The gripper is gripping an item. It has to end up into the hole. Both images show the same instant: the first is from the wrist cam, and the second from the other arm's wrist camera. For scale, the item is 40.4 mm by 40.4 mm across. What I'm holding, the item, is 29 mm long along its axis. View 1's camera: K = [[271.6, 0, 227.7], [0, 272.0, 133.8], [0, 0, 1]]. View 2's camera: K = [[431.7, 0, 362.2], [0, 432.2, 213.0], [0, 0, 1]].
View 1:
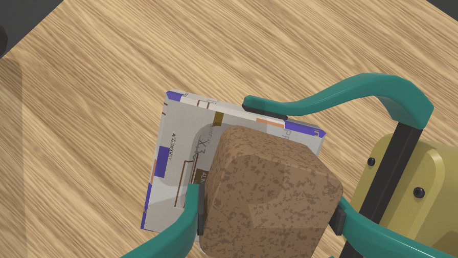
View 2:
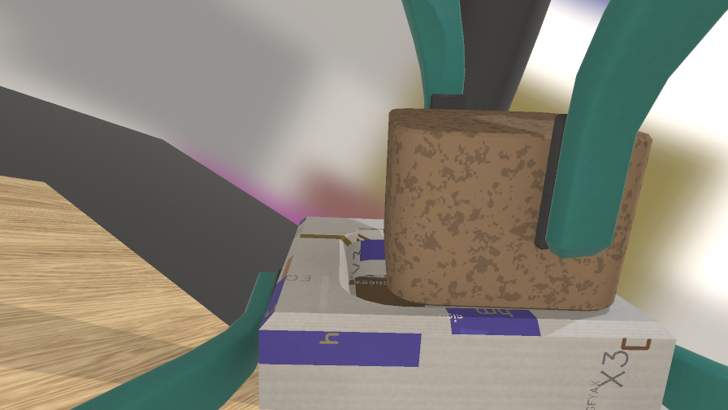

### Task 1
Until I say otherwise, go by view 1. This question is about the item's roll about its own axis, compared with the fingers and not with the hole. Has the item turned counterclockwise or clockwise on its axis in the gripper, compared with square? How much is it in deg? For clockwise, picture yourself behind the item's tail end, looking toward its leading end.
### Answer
clockwise, 15 degrees
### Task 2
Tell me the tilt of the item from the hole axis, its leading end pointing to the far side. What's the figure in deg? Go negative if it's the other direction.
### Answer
-4
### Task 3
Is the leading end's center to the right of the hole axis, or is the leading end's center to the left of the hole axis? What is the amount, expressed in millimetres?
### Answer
right, 7 mm
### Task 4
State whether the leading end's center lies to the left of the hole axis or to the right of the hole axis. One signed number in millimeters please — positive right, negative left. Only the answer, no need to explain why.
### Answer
7
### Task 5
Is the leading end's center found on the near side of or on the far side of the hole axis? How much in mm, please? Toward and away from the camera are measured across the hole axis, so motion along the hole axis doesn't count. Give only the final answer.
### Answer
near side, 3 mm
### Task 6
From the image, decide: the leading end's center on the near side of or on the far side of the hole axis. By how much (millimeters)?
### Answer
near side, 3 mm
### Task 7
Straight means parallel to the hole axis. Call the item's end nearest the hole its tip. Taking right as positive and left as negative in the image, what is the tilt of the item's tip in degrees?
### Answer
-5°
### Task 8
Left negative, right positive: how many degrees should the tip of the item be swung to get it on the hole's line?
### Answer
5°
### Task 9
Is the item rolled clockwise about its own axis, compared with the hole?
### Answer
yes
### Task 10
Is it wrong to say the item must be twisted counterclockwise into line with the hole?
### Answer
No
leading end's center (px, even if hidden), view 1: (255, 177)
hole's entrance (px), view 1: (240, 182)
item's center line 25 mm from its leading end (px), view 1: (267, 211)
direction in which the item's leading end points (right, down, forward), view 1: [-0.07, -0.32, 0.94]
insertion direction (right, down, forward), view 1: [0.02, -0.27, 0.96]
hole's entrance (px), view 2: (448, 261)
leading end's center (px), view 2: (480, 259)
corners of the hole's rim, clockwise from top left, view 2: (347, 231), (508, 237), (604, 307), (350, 300)
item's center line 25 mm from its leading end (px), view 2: (494, 141)
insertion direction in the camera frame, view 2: [-0.05, 0.97, 0.22]
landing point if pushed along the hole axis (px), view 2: (478, 270)
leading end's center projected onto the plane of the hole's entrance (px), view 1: (255, 174)
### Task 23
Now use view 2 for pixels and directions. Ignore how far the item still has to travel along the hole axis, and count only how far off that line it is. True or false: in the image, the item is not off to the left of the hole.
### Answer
True
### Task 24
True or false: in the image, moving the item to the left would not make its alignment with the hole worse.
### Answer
True
